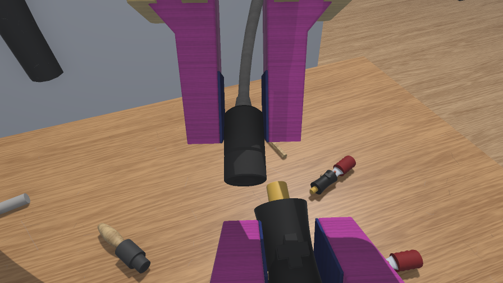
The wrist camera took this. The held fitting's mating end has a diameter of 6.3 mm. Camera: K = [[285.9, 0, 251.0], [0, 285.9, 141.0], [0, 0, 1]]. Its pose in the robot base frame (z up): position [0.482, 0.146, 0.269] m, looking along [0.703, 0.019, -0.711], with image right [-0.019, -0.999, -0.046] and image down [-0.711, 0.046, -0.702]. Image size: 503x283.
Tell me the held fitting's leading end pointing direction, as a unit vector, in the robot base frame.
[0.95, 0.10, 0.29]
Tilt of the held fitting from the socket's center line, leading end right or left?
Left
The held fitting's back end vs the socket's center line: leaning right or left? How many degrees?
Right, 6°
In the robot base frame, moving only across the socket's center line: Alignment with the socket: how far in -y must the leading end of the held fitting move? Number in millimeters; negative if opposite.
-9.4
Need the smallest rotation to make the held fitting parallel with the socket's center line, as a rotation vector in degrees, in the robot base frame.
[2, -4, -5]
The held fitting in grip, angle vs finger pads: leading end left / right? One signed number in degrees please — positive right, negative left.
-5
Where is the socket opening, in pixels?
(245, 181)
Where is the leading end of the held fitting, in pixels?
(276, 184)
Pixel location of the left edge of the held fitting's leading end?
(266, 186)
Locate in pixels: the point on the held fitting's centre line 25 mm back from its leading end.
(292, 275)
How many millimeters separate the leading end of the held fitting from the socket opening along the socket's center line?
1.9 mm
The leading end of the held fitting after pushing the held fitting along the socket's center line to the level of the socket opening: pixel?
(275, 178)
